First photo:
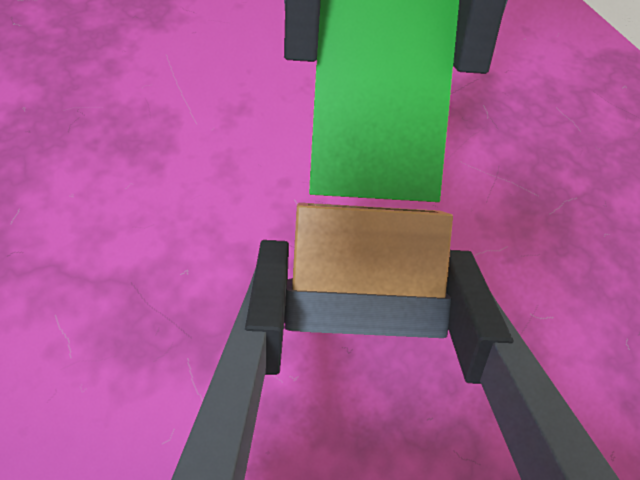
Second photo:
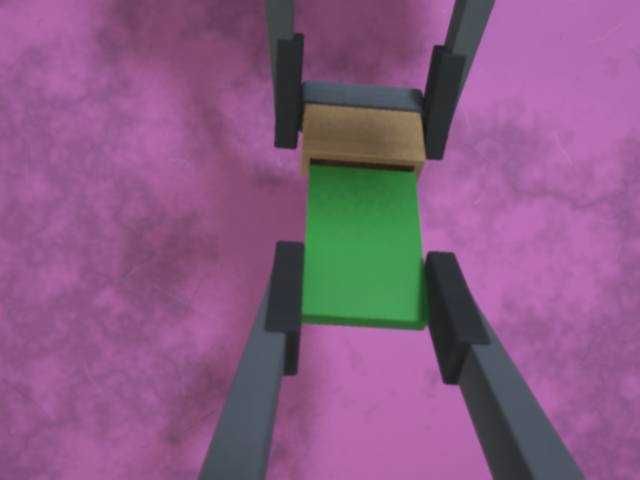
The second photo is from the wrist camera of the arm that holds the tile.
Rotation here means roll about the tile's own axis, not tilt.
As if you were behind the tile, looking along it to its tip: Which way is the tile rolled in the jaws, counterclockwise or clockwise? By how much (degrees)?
0 deg
